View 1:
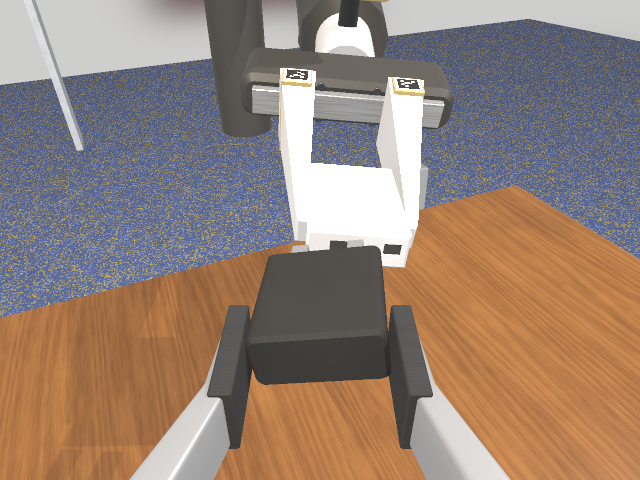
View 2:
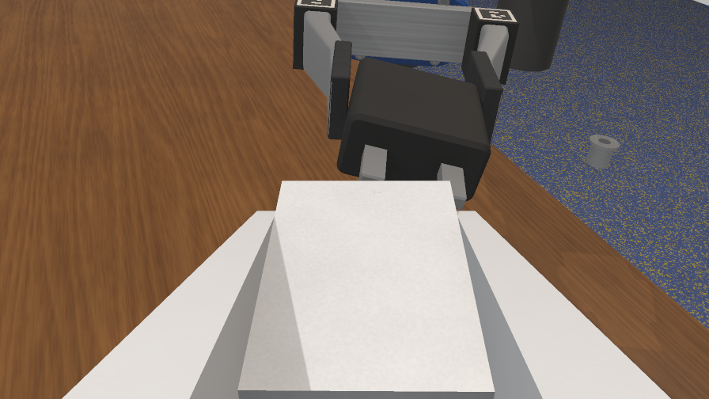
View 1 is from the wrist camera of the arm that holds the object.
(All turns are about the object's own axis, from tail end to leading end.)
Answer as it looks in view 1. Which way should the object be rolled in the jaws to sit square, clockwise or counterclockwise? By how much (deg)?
Clockwise, 8.9°
